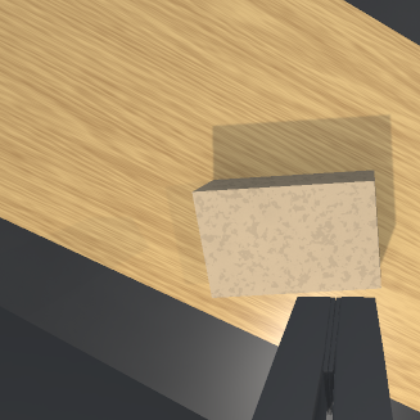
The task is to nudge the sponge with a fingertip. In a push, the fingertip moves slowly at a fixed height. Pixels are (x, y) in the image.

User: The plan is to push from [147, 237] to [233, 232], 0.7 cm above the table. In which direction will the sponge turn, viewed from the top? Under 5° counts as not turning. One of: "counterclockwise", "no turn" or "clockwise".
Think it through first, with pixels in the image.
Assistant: In the image, it goes mostly right.
The center of mass is at [294, 232]. Projected to the push's height, it's at [297, 228].
The push's line passes through the center of mass.
Pushing right, through the center of mass, slides it with almost no turn.
Answer: no turn
